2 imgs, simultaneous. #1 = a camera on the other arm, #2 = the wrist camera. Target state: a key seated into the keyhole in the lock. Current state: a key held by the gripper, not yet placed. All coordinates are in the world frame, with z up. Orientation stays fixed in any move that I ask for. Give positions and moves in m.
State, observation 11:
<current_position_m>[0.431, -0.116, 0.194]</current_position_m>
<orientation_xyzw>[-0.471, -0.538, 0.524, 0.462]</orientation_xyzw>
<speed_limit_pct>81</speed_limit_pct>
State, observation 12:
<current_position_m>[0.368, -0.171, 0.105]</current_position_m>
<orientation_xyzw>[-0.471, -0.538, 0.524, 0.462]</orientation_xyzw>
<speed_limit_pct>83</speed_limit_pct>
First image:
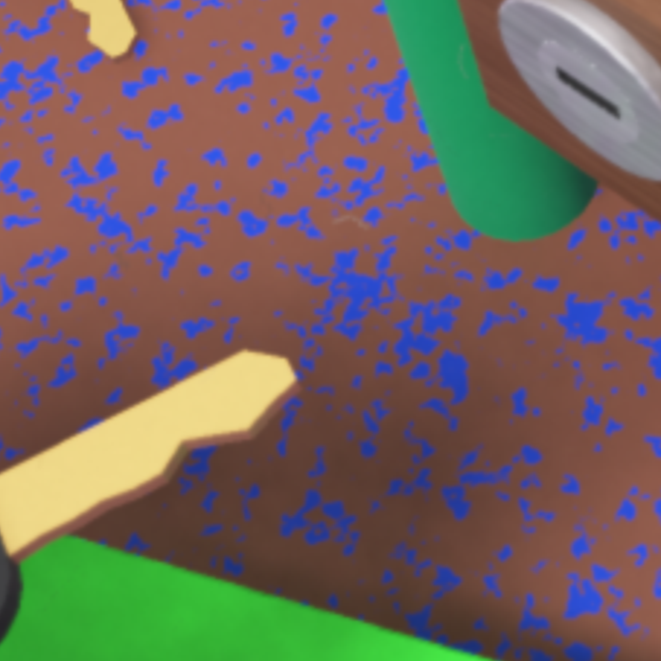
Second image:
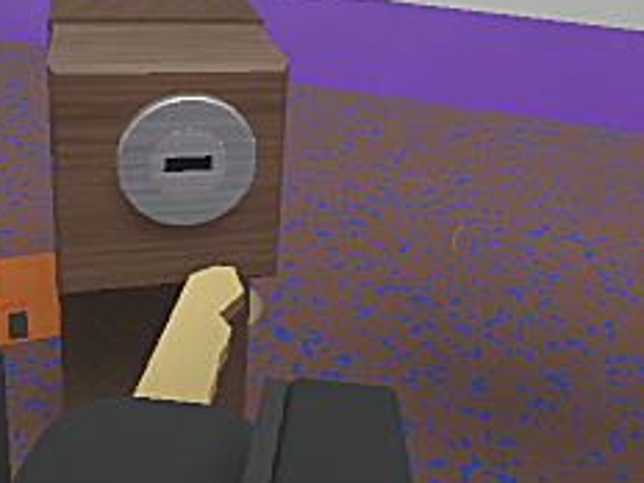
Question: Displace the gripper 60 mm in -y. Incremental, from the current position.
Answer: [0.000, -0.060, 0.000]
